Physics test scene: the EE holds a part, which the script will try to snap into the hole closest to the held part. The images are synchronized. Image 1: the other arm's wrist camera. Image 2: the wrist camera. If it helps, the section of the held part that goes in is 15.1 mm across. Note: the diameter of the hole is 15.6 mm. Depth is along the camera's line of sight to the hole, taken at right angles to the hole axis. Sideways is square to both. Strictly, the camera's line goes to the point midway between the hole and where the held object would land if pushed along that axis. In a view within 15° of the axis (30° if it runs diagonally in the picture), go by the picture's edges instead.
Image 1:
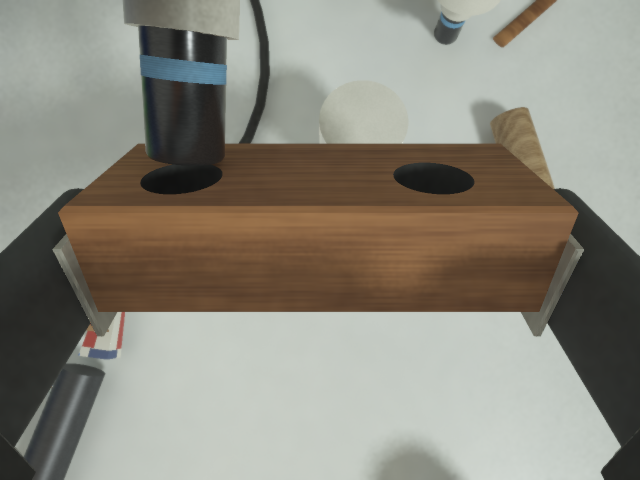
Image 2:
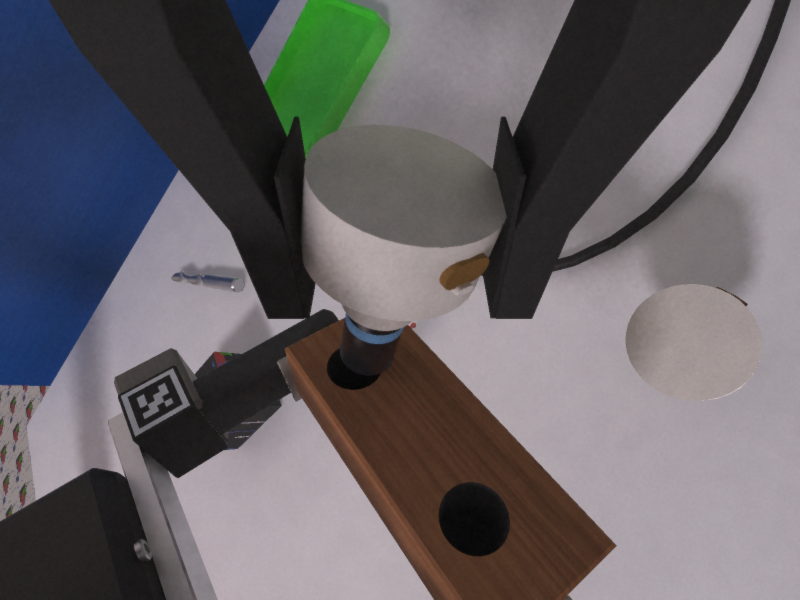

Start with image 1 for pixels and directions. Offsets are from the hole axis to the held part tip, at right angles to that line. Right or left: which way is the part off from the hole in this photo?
It's off to the right.
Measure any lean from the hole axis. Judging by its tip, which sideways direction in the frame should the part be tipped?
Right
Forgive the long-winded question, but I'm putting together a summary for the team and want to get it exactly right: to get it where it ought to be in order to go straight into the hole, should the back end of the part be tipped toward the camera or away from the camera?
Toward
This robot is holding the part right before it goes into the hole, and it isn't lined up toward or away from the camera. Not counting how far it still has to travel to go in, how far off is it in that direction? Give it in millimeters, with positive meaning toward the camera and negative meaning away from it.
-3.7 mm
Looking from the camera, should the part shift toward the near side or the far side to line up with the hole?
Near side
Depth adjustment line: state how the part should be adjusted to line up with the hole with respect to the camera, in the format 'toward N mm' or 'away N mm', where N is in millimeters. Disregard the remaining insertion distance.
toward 3.7 mm
